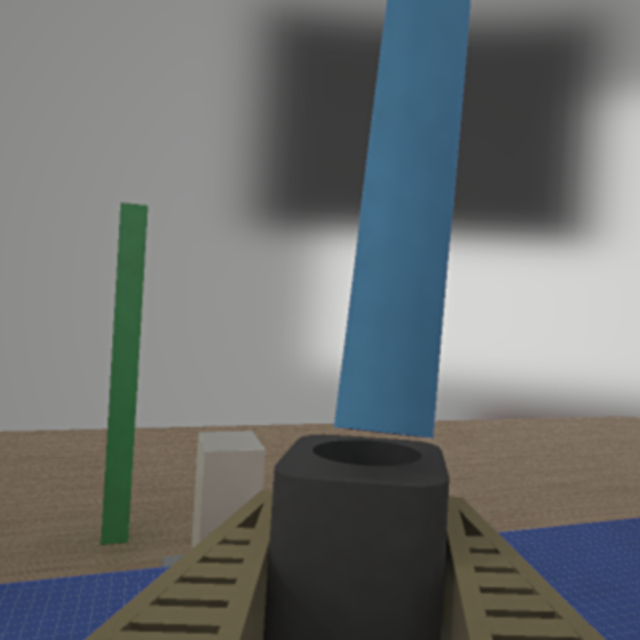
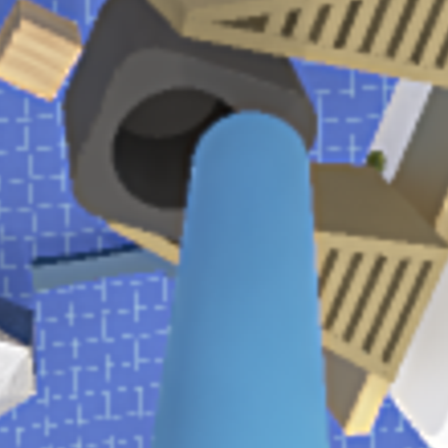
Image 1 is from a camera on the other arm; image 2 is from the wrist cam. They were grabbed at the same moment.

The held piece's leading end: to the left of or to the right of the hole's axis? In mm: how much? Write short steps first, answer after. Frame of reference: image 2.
Tip at (251, 167), hole at (179, 150)
Gap along the axis ≈ 5.5 mm
Pushed straight in, it lands at (245, 151)
Its miss has a component of 61.8 px right
Scale that way ≈ 6.83 px/mm
Offset = 61.8 / 6.83 = 9.0 mm
Final answer: right, 9.0 mm
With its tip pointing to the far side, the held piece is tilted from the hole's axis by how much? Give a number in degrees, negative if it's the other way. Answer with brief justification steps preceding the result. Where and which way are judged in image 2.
Tip at (251, 167)
50 mm back along its center line: (245, 317)
If it were straight, that would be at (322, 361)
The difference has a component of 60.1 px to the near side
At about 7.41 px/mm, that's 60.1 / 7.41 = 8.1 mm
Its tail end leans asin(8.1 / 50) = 9° that way, so its tip points to the far side
Final answer: 9
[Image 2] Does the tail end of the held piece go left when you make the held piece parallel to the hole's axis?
no
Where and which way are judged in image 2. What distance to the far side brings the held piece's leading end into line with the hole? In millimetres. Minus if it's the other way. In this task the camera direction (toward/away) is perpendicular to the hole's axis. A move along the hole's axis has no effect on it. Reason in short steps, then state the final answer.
Image 2: tip at (251, 167), hole at (179, 150)
Image 1: tip at (383, 432), hole at (367, 451)
Let g be the gap along the axis, d the offset away from image 2's camera, and s the offset to the right in image 2
s ≈ 9.0 mm
In image 2 it looks 5.2 mm out along the axis: 0.45 g + 0.89 d - 0.04 s = 5.2
In image 1 it looks 3.2 mm out along the axis: 0.97 g - 0.13 d - 0.18 s = 3.2
Solving: g = 5.4 mm, d = 3.5 mm
Final answer: -3.5
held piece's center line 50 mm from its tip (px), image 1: (412, 158)
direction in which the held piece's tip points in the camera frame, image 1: [-0.11, 0.97, -0.24]
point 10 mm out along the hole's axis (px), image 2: (188, 180)
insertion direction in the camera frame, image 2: [-0.18, -0.37, 0.91]
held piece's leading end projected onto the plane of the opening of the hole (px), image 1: (381, 465)
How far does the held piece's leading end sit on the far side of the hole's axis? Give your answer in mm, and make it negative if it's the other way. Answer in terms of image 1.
-9.3
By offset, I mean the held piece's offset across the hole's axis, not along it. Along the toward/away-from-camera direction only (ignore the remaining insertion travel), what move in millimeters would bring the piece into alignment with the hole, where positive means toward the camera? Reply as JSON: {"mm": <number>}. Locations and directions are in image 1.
{"mm": -9.3}
